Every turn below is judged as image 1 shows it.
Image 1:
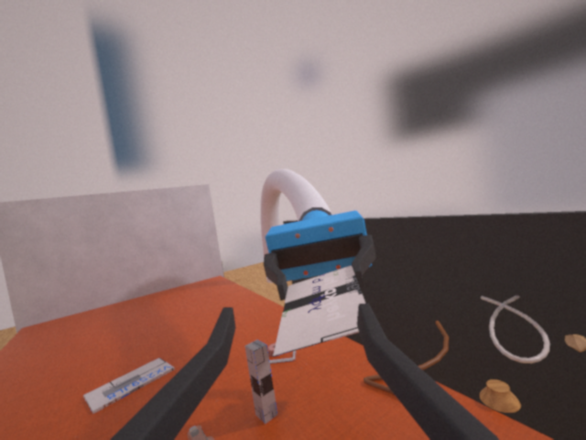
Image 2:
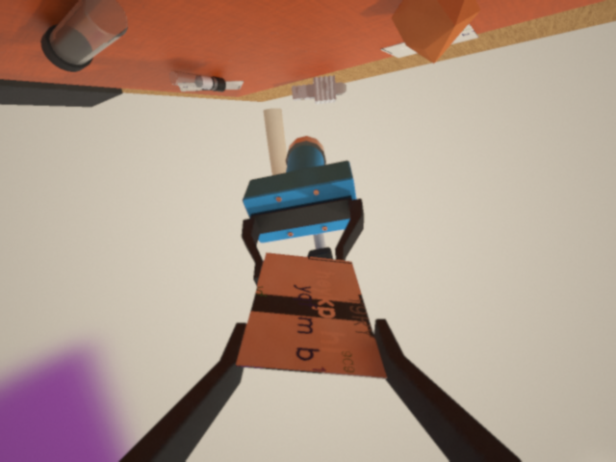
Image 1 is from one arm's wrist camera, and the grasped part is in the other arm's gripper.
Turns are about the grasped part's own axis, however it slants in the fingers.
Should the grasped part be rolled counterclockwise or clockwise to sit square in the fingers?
Clockwise
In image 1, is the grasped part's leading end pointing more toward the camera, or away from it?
Toward
